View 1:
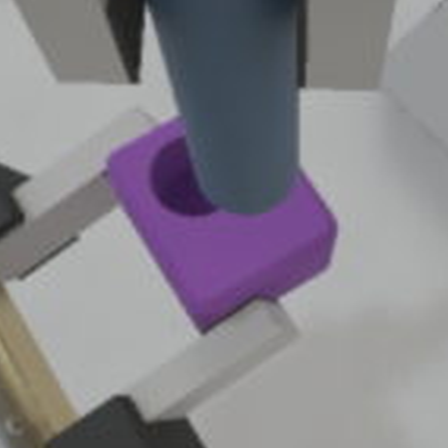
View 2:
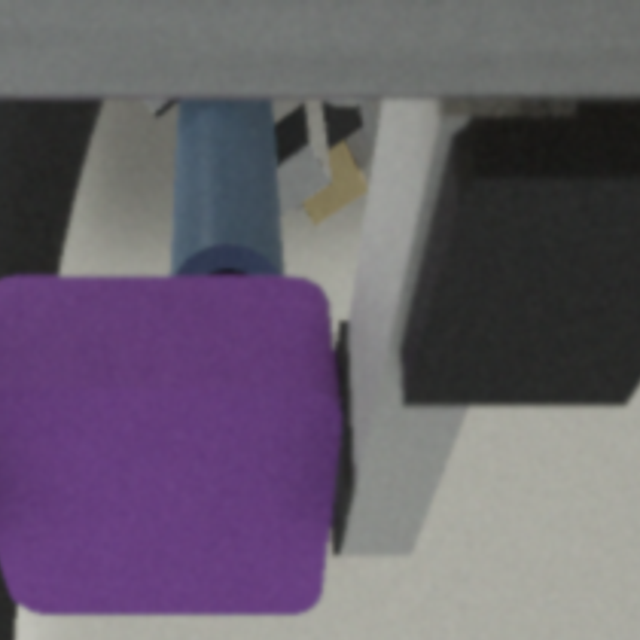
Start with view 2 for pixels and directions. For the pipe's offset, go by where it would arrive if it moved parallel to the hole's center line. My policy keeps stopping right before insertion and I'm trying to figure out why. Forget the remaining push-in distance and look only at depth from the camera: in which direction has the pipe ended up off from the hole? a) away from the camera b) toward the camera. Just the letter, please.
a
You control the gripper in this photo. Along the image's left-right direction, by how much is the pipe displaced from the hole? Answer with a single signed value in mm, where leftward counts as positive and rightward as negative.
-15.8 mm
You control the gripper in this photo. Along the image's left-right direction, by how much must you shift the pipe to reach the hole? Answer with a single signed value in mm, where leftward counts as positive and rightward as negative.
+15.8 mm
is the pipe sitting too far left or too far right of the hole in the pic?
too far right
